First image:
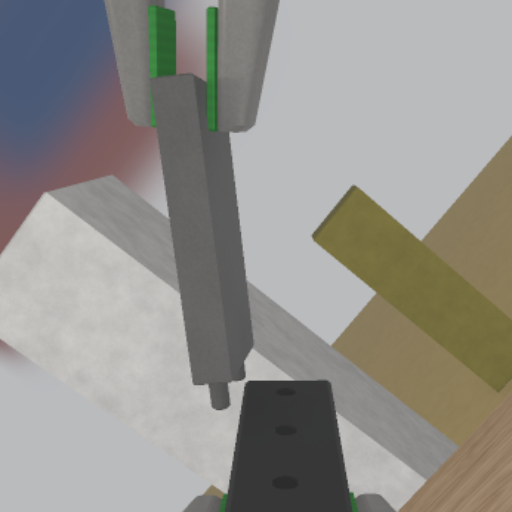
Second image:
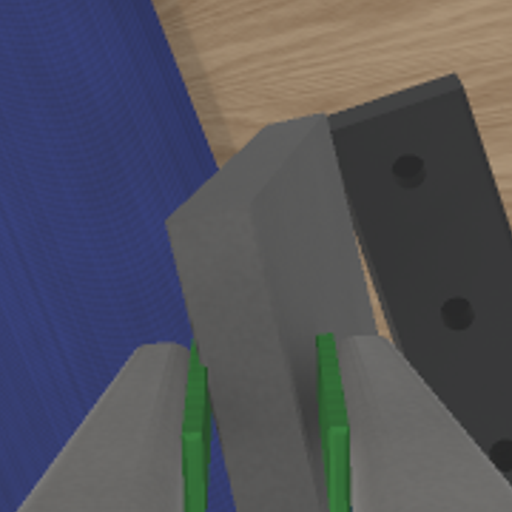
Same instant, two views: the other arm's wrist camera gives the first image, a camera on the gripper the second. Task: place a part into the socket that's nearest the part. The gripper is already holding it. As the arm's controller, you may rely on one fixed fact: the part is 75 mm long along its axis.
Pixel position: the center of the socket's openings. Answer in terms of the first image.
(285, 409)
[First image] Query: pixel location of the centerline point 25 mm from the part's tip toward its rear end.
(218, 298)
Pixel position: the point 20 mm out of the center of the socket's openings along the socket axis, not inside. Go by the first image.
(285, 332)
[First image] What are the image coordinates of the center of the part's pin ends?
(230, 392)
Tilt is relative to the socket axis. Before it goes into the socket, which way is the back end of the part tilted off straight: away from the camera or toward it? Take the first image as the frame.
The back end is tilted 5° away from the camera.
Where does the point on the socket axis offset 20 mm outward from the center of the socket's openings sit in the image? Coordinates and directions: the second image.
(444, 281)
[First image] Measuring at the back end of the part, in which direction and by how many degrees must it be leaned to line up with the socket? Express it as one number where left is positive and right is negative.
-5°
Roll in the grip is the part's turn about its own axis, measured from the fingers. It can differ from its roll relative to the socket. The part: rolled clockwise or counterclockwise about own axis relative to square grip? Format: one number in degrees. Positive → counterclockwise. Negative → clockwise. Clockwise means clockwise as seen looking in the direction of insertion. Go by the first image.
12
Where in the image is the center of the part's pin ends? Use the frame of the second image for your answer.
(329, 221)
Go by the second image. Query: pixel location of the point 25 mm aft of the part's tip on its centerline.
(309, 260)
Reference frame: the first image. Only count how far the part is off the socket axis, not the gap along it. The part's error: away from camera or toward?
Away from the camera.
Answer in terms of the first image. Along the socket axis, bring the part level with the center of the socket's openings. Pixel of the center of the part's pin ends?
(230, 396)
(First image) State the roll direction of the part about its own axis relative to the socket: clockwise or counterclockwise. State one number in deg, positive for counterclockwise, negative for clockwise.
-5
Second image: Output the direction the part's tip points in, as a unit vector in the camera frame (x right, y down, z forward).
[0.13, -0.10, 0.99]
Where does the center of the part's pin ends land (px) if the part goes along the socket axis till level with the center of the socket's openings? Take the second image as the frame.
(329, 219)
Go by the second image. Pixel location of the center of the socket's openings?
(433, 243)
